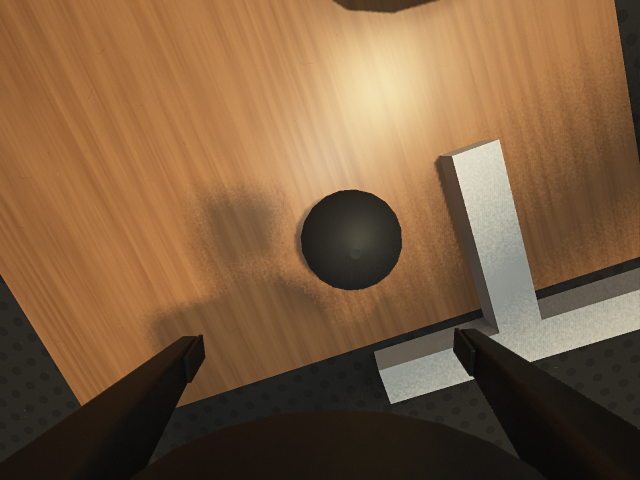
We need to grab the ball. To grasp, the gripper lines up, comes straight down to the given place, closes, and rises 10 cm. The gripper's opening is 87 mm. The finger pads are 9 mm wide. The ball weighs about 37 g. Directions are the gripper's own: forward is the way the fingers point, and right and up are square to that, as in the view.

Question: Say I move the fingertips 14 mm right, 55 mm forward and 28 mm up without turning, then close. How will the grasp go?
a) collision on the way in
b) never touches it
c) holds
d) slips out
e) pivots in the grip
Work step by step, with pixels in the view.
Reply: Open fingertips: [262, 232] and [445, 226]
Their height above the table: 28 mm
Way in: clear.
The fingers overlap it by 21 mm from their tips.
Width at the pads: 47 mm
Once gripped, the pads press on it about 10° from head-on.
Weight: about 37 g
Center of mass: [351, 239], 6 mm horizontally from the middle of where it's gripped
The pads can hold that.
Answer: c
